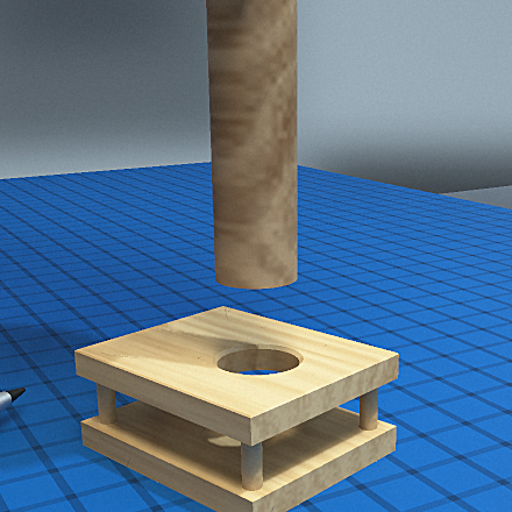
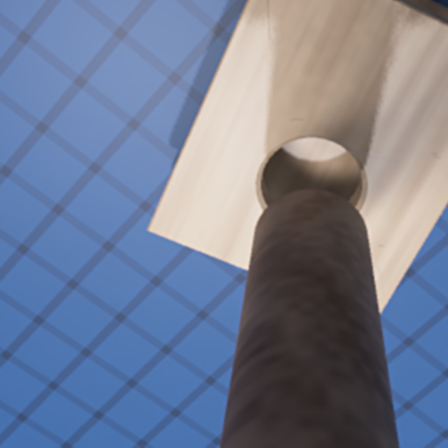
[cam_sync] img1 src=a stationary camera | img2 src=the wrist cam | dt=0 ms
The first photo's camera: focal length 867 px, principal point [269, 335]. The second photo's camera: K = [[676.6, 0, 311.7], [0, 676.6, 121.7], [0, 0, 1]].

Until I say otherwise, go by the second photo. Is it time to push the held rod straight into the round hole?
Yes. It's lined up and straight, so slide it straight in.
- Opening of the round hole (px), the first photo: [258, 358]
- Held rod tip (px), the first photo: [256, 278]
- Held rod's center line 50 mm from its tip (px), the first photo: [252, 74]
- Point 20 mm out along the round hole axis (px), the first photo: [256, 285]
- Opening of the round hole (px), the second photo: [311, 187]
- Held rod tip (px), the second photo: [310, 241]
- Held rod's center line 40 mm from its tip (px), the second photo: [309, 404]
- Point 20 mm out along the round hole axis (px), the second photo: [311, 235]
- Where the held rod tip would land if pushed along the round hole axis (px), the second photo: [311, 187]
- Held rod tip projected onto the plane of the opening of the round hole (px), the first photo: [258, 358]
